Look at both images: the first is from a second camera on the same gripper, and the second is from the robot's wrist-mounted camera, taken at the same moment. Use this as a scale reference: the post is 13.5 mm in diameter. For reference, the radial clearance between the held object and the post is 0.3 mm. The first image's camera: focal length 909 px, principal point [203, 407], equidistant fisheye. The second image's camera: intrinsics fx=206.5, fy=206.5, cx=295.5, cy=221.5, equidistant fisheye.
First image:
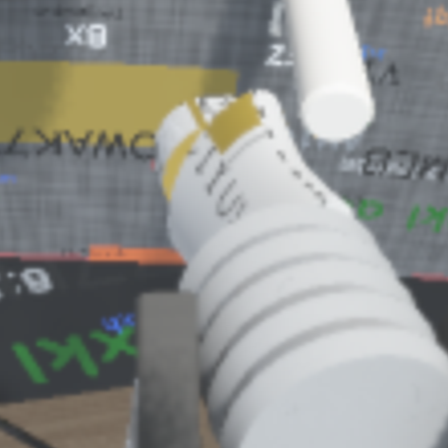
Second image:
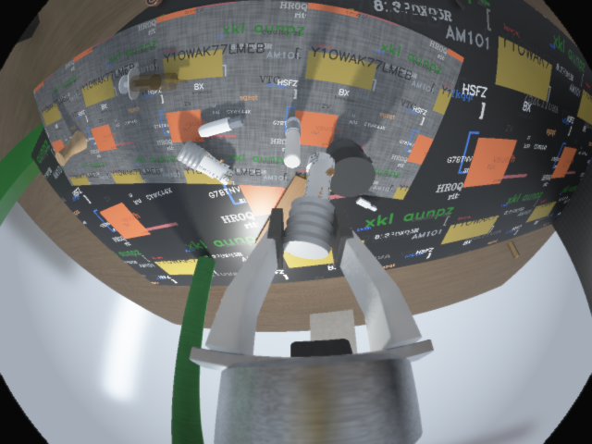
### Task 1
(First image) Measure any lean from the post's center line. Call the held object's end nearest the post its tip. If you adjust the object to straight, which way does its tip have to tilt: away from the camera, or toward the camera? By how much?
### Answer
Toward the camera, 12 degrees
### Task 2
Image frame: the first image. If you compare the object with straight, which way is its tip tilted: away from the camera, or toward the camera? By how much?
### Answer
Away from the camera, 12 degrees
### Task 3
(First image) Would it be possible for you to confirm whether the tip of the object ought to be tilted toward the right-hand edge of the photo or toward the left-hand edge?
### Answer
It ought to be tilted toward the right-hand edge.
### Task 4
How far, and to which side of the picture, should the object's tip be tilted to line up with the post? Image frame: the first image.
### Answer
13° to the right
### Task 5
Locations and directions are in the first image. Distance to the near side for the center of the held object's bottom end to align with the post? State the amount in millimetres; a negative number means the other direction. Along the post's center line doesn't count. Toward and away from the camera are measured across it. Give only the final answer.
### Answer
0.0
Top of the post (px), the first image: [337, 116]
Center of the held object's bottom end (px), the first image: [210, 147]
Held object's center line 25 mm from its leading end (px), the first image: [245, 219]
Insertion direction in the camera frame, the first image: [-0.02, -0.84, 0.54]
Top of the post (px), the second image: [292, 161]
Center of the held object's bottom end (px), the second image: [321, 161]
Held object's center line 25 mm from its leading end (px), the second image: [317, 185]
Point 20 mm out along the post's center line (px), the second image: [291, 175]
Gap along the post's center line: 4.8 mm
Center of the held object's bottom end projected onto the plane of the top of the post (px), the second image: [321, 158]
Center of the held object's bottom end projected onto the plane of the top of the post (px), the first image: [209, 129]
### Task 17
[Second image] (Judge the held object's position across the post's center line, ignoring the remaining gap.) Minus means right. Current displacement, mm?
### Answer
-23.3 mm
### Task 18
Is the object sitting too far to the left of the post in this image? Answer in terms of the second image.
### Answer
No
